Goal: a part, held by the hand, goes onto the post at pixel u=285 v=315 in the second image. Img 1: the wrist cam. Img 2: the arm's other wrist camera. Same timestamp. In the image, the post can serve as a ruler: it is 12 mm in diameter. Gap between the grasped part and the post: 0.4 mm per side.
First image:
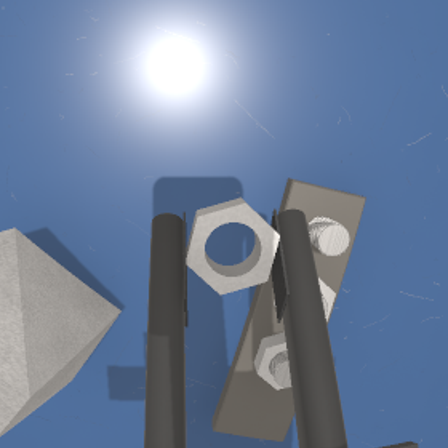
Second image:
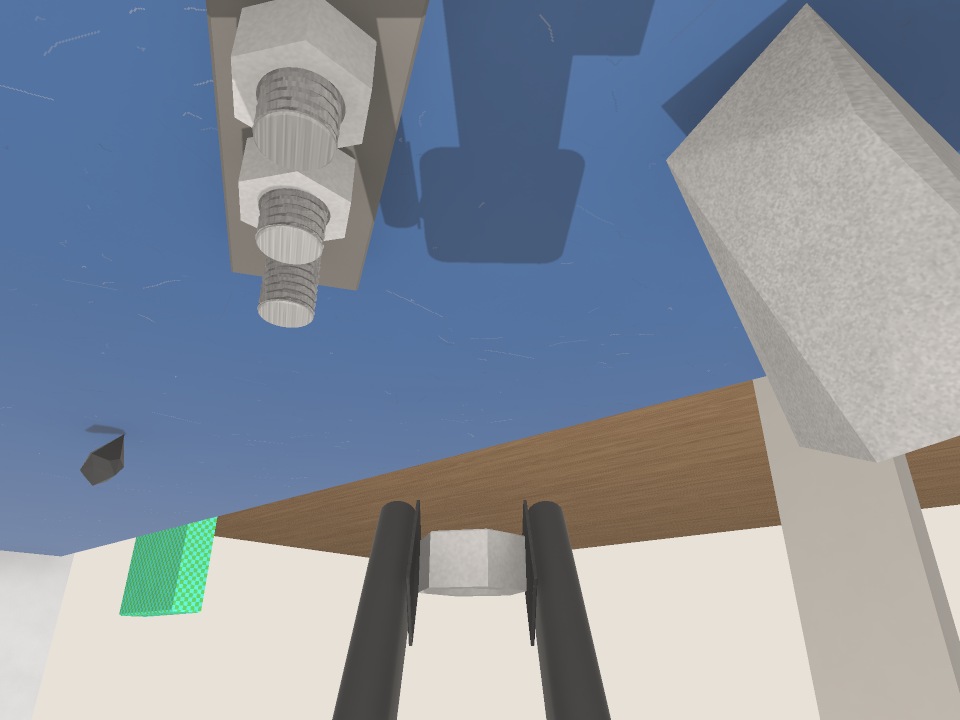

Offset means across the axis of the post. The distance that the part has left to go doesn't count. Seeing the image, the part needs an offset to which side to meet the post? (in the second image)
The left
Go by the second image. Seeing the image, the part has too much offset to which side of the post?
The right
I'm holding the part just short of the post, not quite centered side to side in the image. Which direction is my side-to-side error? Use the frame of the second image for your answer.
Rightward.
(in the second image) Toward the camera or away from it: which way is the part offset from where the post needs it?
Away
